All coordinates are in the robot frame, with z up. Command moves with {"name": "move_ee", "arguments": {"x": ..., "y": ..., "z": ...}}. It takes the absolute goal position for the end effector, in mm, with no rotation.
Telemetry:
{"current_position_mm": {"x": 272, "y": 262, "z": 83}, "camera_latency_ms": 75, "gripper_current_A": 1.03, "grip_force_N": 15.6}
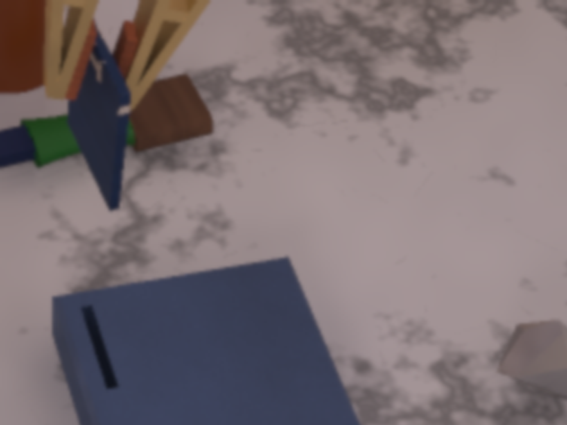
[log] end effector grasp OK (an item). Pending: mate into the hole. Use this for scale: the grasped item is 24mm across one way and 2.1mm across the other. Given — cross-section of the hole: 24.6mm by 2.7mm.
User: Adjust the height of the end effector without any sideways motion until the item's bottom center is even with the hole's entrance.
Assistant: {"name": "move_ee", "arguments": {"x": 272, "y": 262, "z": 34}}

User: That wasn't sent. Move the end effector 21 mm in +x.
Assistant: {"name": "move_ee", "arguments": {"x": 293, "y": 262, "z": 83}}
